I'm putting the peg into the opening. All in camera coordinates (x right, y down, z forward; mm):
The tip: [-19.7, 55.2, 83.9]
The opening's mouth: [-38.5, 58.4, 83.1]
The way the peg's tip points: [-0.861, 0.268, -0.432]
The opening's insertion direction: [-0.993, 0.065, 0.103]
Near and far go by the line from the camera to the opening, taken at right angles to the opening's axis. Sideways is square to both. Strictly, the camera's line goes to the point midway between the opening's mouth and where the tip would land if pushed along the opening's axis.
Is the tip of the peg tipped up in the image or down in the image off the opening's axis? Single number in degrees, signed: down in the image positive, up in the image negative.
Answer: 28

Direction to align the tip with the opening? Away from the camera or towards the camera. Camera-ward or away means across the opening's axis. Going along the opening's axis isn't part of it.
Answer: Towards

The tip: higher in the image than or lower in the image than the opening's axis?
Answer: Higher

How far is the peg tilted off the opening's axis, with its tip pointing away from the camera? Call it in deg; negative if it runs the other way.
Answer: -20
